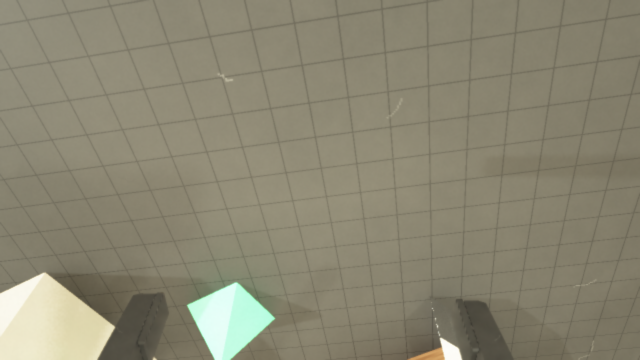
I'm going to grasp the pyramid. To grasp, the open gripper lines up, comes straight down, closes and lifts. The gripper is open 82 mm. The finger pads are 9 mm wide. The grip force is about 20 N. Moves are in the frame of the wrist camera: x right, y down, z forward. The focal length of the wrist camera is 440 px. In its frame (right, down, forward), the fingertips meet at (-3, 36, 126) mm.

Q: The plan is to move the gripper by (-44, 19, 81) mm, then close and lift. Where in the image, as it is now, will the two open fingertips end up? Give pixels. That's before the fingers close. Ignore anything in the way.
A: (133, 295) and (308, 299)

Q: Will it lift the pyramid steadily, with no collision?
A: No.
